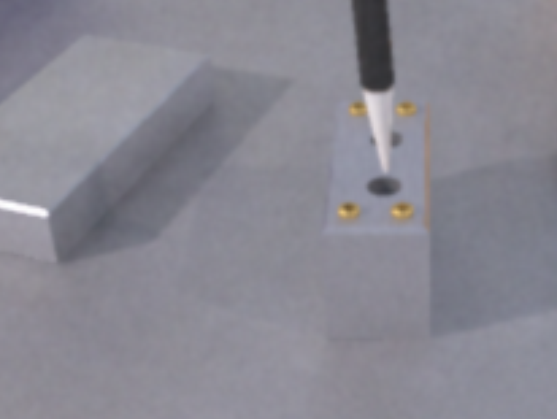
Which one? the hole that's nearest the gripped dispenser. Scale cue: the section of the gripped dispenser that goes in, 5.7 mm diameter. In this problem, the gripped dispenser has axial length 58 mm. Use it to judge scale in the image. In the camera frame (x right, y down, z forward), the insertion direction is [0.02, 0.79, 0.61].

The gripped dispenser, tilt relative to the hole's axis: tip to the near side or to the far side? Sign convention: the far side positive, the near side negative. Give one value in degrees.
-3
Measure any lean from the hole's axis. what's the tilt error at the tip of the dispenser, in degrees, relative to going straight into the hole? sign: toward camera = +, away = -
+3°
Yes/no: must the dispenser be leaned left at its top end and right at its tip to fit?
no
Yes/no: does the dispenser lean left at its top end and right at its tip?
yes
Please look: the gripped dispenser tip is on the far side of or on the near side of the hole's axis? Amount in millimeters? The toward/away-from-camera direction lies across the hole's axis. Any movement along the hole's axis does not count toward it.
2.6 mm to the near side
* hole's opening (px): (384, 186)
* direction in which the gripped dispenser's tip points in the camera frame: [0.08, 0.82, 0.57]
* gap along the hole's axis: 5.5 mm
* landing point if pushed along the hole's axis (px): (386, 193)
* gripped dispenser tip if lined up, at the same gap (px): (383, 162)
